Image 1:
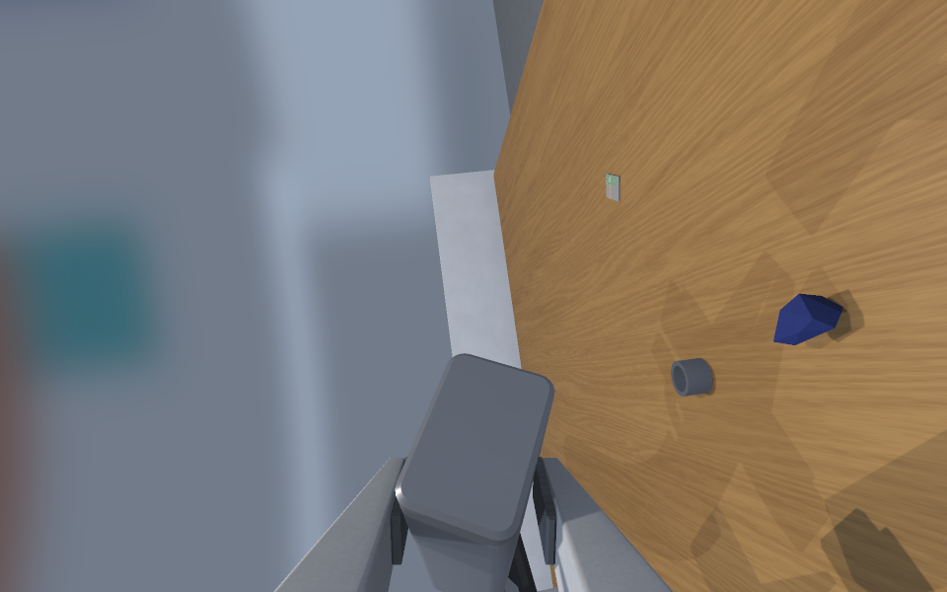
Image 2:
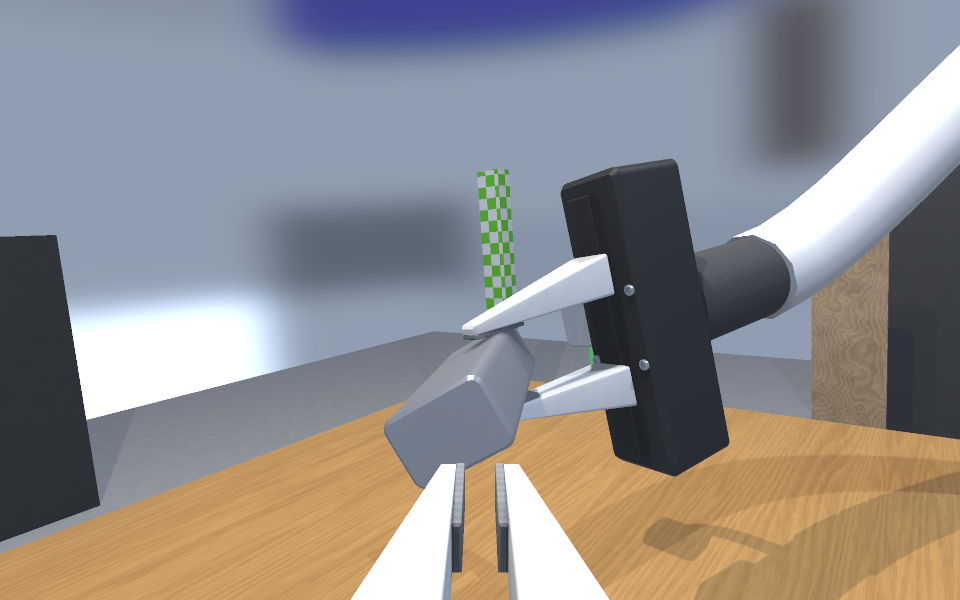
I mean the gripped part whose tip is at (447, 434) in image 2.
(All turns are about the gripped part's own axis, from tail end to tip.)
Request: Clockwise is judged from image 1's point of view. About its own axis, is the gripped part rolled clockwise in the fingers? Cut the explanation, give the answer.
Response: yes

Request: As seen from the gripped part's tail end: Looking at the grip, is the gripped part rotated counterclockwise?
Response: no

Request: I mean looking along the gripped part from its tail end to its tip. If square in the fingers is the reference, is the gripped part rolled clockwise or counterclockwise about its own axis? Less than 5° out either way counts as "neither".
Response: clockwise

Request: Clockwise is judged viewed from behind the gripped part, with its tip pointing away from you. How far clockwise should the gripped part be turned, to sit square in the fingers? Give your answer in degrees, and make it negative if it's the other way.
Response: -19
